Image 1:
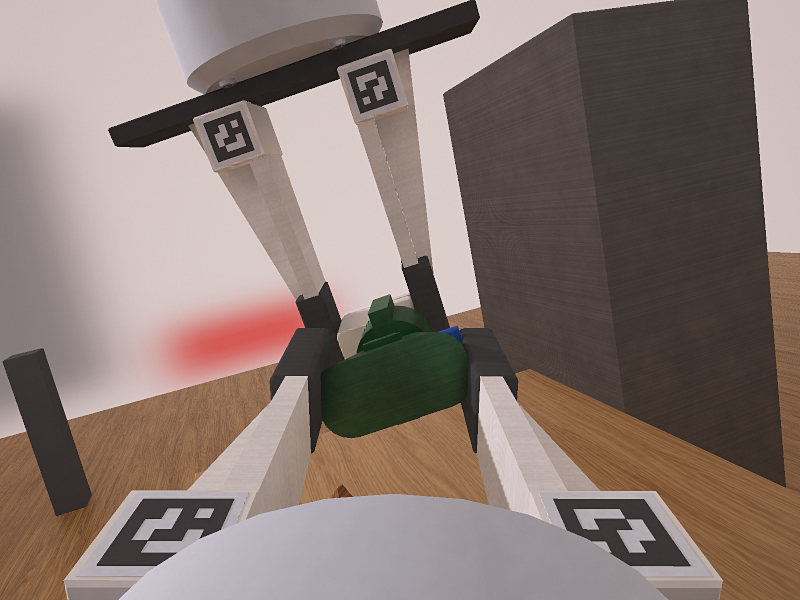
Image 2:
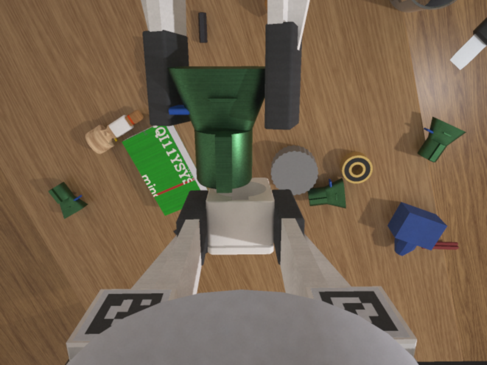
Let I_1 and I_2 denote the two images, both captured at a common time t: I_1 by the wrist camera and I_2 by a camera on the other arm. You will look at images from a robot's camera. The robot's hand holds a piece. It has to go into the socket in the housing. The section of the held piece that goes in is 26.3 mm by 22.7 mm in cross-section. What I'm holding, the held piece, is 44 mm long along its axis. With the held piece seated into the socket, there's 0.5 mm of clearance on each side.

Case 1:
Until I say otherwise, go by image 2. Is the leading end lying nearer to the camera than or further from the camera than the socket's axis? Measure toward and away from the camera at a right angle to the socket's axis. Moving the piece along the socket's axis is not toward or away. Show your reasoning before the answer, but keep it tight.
Image 2: leading end at (224, 179), socket at (240, 188)
Image 1: leading end at (397, 339), socket at (390, 368)
Let g be the gap along the axis, d the offset away from image 2's camera, and s the offset to the right in image 2
s ≈ -6.6 mm
In image 2 it looks 3.7 mm out along the axis: 0.95 g + 0.3 d + 0.01 s = 3.7
In image 1 it looks -9.4 mm out along the axis: 0.38 g + 0.87 d + 0.32 s = -9.4
Solving: g = 7.7 mm, d = -11.7 mm
Answer: nearer

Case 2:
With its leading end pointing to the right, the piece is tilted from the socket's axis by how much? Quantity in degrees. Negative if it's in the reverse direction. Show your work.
Leading end at (224, 179)
30 mm back along its center line: (223, 105)
If it were straight, that would be at (222, 104)
The difference has a component of 0.6 px to the right
At about 2.62 px/mm, that's 0.6 / 2.62 = 0.2 mm
Its back end leans asin(0.2 / 30) = 0° that way
Answer: 0

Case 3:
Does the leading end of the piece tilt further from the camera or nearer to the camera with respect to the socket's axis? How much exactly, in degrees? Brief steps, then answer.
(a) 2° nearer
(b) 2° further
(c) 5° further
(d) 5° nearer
If it were straight, the piece would be seen about 74° from end-on
It's seen about 69° from end-on
Its back end leans 74 - 69 = 5° nearer to the camera, so its leading end points further from the camera
Answer: c

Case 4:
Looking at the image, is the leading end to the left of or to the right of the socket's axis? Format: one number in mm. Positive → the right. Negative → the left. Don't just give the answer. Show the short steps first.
Leading end at (224, 179), socket at (240, 188)
Gap along the axis ≈ 7.7 mm
Pushed straight in, it lands at (224, 197)
Its miss has a component of 15.3 px to the left
Scale that way ≈ 2.31 px/mm
Offset = 15.3 / 2.31 = 6.6 mm
Answer: -6.6

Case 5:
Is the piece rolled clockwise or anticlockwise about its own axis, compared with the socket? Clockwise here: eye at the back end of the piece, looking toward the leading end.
anticlockwise
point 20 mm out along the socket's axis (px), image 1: (390, 393)
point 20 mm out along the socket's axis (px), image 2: (239, 144)
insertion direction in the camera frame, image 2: [0.01, 0.96, 0.28]
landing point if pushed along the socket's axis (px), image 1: (397, 331)

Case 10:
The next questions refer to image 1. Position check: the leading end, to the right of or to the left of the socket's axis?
right

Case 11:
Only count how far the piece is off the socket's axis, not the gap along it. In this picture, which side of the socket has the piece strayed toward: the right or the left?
It has strayed toward the right.
